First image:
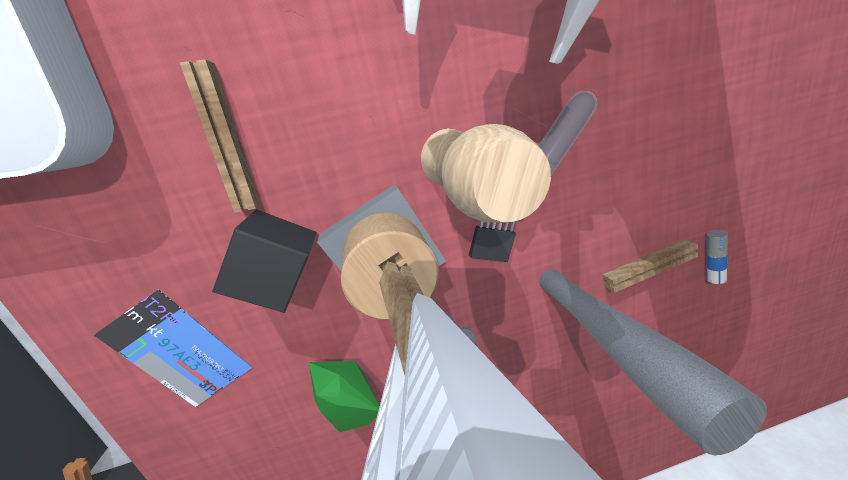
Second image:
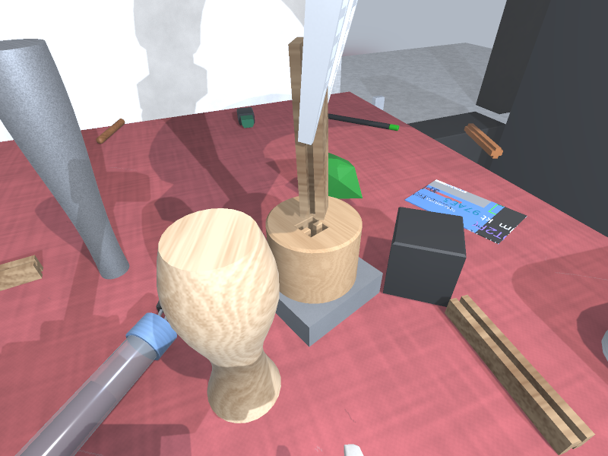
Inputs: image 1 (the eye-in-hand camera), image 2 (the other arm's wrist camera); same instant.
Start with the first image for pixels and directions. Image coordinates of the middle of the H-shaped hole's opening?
(395, 268)

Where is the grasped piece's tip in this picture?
(394, 275)

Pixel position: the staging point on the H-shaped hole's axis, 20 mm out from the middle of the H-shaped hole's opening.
(399, 284)

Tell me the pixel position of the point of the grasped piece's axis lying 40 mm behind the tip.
(409, 313)

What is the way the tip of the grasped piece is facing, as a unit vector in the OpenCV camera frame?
[-0.24, -0.30, 0.92]

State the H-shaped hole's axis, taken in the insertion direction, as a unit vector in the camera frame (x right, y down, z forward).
[-0.20, -0.33, 0.92]

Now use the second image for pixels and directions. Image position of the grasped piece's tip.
(314, 211)

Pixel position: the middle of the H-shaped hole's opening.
(311, 226)

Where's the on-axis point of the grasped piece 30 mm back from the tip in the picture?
(312, 162)

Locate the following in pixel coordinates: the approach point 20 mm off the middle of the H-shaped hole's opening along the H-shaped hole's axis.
(311, 195)

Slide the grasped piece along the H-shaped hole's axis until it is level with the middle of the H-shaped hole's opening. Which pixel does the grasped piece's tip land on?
(314, 226)

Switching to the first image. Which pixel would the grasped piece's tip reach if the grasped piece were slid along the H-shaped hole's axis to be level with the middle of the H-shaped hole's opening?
(392, 267)

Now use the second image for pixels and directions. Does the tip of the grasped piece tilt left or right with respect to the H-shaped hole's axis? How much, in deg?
right, 2°

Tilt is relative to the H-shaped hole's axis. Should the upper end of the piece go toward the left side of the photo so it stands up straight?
No

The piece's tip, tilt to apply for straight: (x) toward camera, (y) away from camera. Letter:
x

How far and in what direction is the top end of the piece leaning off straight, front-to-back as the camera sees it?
2° toward the camera

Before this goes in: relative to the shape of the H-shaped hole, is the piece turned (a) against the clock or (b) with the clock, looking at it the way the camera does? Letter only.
a

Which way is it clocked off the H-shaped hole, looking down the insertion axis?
Counterclockwise

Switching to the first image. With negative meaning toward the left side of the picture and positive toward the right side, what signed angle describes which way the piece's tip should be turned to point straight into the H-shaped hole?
+3°

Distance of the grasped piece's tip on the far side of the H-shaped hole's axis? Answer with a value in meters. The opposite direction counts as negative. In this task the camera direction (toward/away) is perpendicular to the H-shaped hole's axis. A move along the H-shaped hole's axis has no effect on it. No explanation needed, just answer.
-0.0007

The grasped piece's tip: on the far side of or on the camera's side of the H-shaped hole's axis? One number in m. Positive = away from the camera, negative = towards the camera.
-0.0007

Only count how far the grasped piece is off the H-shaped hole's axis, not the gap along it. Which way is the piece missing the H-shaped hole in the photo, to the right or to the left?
It's missing it to the left.
